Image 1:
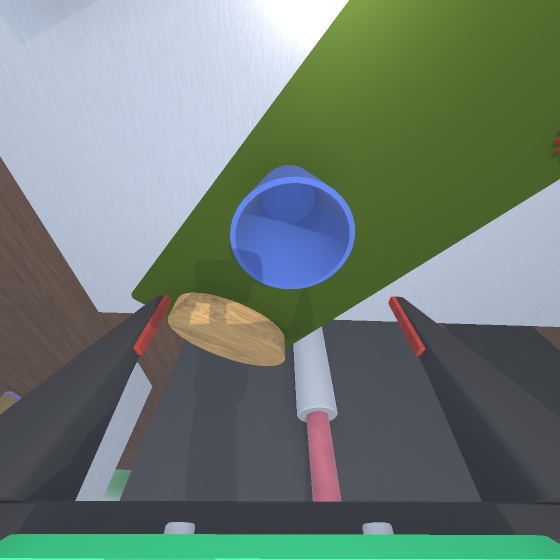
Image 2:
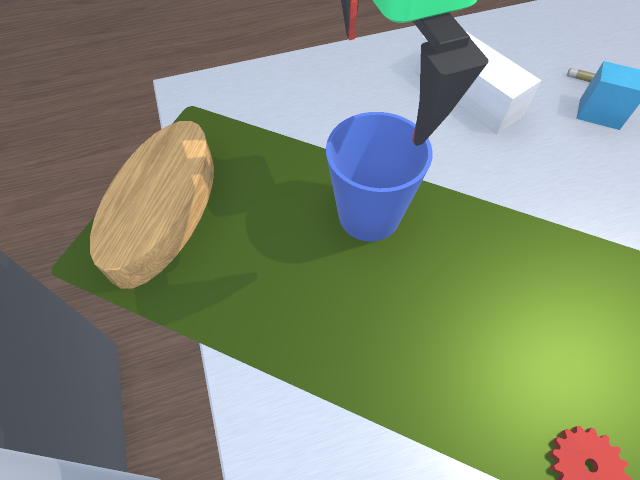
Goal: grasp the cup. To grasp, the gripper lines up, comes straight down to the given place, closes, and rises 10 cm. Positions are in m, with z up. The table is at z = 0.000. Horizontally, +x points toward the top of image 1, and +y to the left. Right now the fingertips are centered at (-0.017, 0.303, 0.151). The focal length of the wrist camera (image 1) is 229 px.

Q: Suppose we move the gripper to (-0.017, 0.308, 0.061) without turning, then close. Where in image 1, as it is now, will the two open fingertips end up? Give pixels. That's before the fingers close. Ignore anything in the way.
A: (206, 223) and (341, 224)

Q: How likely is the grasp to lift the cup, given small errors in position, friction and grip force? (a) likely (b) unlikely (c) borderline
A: c

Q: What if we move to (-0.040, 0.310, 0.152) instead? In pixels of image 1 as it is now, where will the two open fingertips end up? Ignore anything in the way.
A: (170, 331) and (367, 331)

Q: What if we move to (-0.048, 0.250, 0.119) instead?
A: (278, 300) and (436, 301)

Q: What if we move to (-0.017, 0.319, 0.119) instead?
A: (163, 263) and (344, 264)

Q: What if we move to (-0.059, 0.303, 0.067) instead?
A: (219, 269) and (340, 269)
